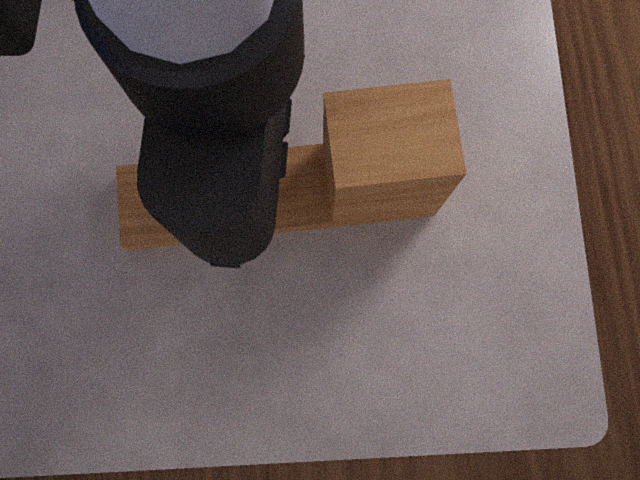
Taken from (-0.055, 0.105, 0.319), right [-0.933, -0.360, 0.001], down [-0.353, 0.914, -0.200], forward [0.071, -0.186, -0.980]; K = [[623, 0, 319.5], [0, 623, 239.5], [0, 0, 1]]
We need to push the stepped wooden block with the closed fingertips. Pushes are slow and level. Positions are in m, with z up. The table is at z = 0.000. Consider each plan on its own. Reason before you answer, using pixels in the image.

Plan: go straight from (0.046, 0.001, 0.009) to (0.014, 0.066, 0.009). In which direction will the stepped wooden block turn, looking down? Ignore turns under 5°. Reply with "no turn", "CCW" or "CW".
Center of mass: (343, 170)
Path: (212, 111) to (221, 244)
Looking along the push, its line passes 0.064 m right of the center of mass.
Pushing on the right turns it counterclockwise.
Answer: CCW

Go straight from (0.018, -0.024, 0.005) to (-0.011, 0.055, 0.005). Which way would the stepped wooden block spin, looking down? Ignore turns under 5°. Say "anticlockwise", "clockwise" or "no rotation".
Center of mass: (343, 170)
Path: (279, 90) to (275, 243)
Looking along the push, its line passes 0.034 m right of the center of mass.
Pushing on the right turns it counterclockwise.
Answer: anticlockwise
